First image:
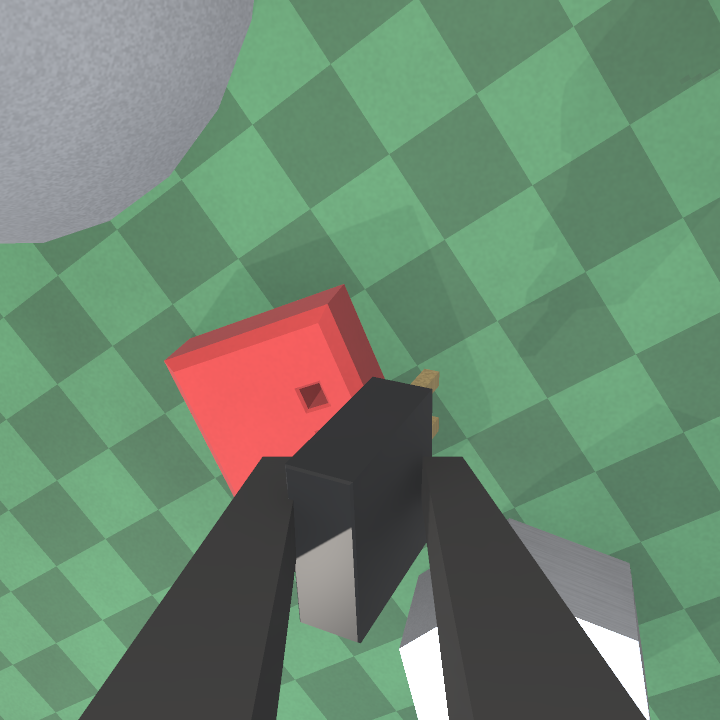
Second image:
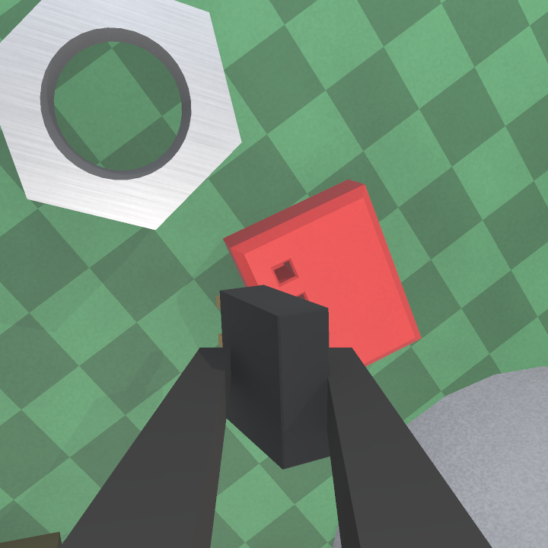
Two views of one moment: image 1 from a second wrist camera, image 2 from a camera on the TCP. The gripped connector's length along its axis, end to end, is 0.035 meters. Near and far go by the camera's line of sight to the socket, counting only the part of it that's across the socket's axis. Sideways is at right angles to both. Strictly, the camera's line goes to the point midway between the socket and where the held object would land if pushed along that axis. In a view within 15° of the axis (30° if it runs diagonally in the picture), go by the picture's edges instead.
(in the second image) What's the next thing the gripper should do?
Tilt the gripped connector's tail end 14° to the left and 5° toward the bottom of the picture, pivoting on its leading end. Roll it 23° anticlockwise, as seen from its tail end. Move the gripped connector 16.3 mm to the right and 5.6 mm toward the top of the picture. Then guide it straight in.
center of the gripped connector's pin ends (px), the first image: (431, 422)
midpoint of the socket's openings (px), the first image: (332, 439)
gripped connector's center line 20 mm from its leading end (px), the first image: (375, 493)
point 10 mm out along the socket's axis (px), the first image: (315, 470)
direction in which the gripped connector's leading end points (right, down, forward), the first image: [0.45, -0.43, 0.78]
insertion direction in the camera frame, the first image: [0.22, -0.39, 0.89]
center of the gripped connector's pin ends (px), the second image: (223, 338)
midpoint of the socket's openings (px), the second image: (299, 305)
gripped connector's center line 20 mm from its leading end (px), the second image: (266, 364)
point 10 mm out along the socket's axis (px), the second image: (312, 320)
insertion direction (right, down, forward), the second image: [-0.22, -0.25, 0.94]
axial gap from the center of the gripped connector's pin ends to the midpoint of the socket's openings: 1.2 mm
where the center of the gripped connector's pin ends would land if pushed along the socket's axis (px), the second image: (223, 336)
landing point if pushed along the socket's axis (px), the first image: (432, 419)
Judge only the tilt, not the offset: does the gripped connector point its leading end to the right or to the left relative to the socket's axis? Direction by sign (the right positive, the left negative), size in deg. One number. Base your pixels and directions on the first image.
11
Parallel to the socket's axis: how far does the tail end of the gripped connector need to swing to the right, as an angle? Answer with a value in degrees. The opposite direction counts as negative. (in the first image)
11
